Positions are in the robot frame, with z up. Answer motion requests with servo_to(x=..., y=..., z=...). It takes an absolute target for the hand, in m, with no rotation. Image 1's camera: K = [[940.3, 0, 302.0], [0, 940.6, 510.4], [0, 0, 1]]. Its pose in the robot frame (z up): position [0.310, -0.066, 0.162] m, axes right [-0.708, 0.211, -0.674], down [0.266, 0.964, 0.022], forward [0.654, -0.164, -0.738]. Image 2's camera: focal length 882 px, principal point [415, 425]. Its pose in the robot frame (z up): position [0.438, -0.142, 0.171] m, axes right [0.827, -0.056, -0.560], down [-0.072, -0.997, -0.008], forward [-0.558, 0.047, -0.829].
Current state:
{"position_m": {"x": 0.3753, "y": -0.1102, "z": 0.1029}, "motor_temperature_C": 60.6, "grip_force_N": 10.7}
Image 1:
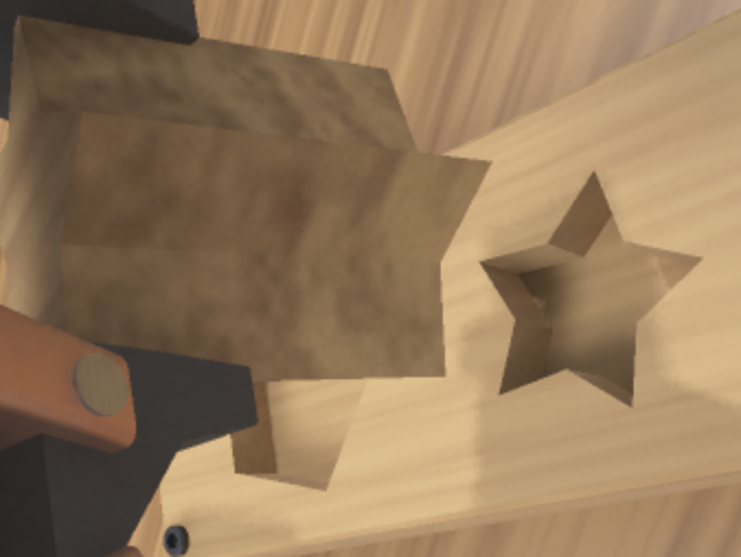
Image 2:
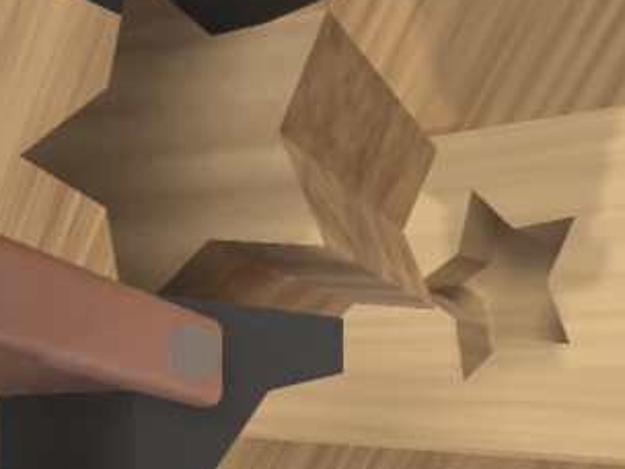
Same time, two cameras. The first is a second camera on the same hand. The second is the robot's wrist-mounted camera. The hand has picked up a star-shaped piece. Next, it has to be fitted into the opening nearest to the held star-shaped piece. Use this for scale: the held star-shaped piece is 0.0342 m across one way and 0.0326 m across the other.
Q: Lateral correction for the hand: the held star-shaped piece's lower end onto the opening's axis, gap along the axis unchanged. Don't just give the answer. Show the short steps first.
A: Now at {"x": 0.3753, "y": -0.1102, "z": 0.1029}
Move by {"x": 0.0000, "y": -0.0002, "z": 0.0000}
x: 0.3753 + 0.0000 = 0.3753
y: -0.1102 - 0.0002 = -0.1104
z: 0.1029 + 0.0000 = 0.1029
Answer: servo_to(x=0.3753, y=-0.1104, z=0.1029)
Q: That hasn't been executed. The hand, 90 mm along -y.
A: servo_to(x=0.3753, y=-0.2002, z=0.1029)
